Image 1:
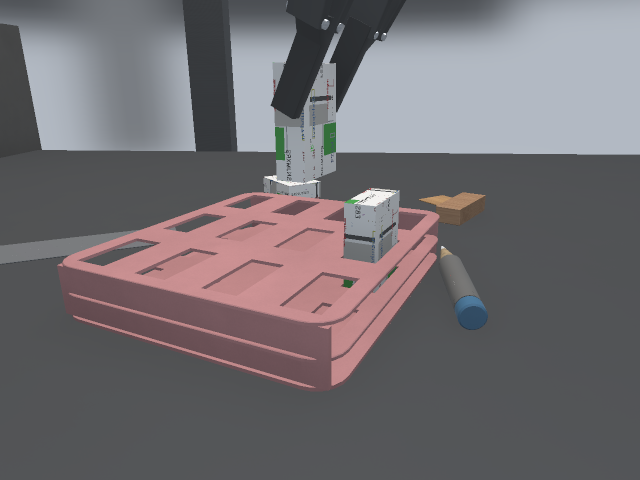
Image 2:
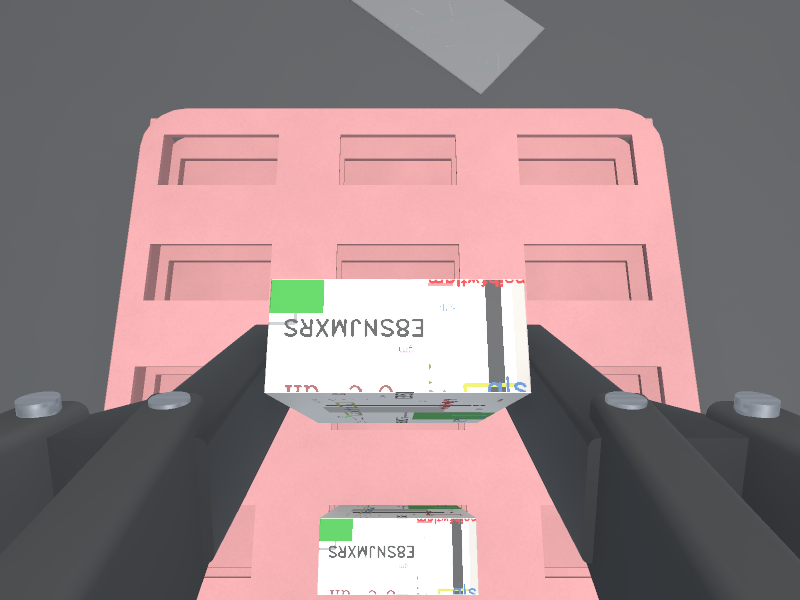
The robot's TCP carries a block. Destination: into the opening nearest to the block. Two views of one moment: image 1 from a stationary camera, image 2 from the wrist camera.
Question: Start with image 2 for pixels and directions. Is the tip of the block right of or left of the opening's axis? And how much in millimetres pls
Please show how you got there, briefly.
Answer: Tip at (397, 387), opening at (397, 397)
Gap along the axis ≈ 41.7 mm
Pushed straight in, it lands at (397, 403)
Its miss has a component of 0.2 px left
Scale that way ≈ 2.94 px/mm
Offset = 0.2 / 2.94 = 0.1 mm
=> left, 0.1 mm

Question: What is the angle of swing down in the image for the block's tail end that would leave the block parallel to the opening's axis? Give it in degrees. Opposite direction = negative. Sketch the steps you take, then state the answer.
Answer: Tip at (397, 387)
50 mm back along its center line: (397, 352)
If it were straight, that would be at (397, 352)
The difference has a component of 0.0 px down in the image
At about 5.25 px/mm, that's 0.0 / 5.25 = 0.0 mm
Its tail end leans asin(0.0 / 50) = 0° that way
=> 0

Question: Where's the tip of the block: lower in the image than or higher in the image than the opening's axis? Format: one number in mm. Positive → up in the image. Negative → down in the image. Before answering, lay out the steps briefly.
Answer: Tip at (397, 387), opening at (397, 397)
Gap along the axis ≈ 41.7 mm
Pushed straight in, it lands at (397, 403)
Its miss has a component of 6.2 px down in the image
Scale that way ≈ 2.96 px/mm
Offset = 6.2 / 2.96 = 2.1 mm
=> -2.1

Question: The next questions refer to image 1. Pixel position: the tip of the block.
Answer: (307, 175)

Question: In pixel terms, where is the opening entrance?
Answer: (306, 238)

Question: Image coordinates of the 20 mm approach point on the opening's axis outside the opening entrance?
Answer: (305, 208)

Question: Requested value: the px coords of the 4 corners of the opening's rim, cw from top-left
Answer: (273, 246), (307, 227), (335, 231), (304, 251)

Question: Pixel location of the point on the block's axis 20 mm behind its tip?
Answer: (307, 142)

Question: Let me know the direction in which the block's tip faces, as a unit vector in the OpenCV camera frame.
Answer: [0.01, 0.95, 0.32]

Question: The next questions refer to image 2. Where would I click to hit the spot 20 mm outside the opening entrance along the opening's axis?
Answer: (398, 390)

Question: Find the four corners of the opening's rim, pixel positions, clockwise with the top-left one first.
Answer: (333, 366), (462, 366), (464, 430), (331, 430)

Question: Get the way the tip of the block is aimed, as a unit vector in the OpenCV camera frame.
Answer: [0.00, 0.27, 0.96]

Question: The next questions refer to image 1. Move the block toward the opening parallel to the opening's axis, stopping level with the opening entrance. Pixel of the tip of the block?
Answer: (308, 239)

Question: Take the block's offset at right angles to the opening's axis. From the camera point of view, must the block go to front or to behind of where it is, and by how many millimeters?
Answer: To behind, 1.1 mm

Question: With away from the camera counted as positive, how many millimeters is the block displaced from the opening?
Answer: -1.1 mm
